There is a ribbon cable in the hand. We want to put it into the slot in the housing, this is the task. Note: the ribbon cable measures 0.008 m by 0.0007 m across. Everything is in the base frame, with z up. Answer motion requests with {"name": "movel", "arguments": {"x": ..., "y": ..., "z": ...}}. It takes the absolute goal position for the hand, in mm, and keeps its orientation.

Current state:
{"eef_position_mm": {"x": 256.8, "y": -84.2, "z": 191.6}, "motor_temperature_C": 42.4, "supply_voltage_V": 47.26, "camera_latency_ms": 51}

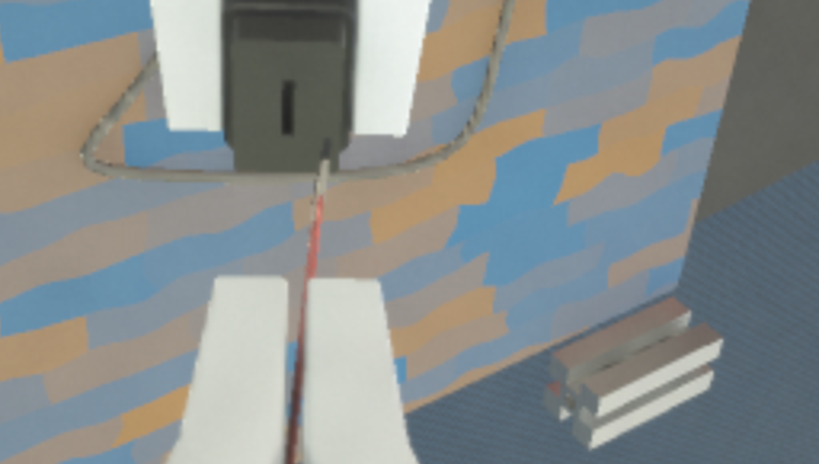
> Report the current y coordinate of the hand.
-84.2
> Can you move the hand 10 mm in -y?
{"name": "movel", "arguments": {"x": 256.8, "y": -94.2, "z": 191.6}}
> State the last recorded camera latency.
51 ms
